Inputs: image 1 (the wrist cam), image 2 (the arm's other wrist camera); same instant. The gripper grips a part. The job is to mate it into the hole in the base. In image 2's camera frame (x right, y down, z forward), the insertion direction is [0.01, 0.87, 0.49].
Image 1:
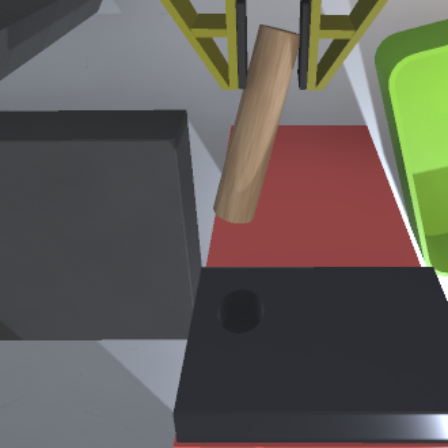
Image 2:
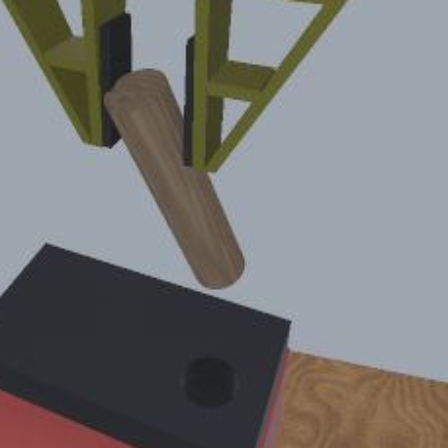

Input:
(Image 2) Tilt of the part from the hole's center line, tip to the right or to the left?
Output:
Right
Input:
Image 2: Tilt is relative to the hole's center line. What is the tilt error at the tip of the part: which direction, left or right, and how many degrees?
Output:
Right, 18°
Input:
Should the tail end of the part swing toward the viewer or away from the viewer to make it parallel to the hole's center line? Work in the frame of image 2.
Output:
Away
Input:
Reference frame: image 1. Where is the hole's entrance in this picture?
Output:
(240, 310)
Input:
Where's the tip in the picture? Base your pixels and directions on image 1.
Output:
(233, 211)
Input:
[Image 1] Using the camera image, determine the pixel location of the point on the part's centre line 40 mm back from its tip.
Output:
(278, 40)
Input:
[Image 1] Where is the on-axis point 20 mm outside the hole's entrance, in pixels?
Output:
(238, 251)
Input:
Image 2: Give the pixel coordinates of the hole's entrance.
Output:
(209, 381)
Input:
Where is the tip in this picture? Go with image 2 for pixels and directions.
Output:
(219, 266)
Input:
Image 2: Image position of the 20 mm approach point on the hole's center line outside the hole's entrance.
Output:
(213, 314)
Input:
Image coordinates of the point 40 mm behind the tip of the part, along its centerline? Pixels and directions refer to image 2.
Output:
(141, 103)
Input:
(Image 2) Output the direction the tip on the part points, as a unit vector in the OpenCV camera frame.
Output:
[0.34, 0.74, 0.58]
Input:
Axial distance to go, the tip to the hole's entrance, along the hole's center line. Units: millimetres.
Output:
32 mm
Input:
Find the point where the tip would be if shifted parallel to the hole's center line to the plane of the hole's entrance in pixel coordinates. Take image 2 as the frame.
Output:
(212, 380)
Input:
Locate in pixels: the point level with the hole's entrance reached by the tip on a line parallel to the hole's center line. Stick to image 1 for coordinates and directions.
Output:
(238, 311)
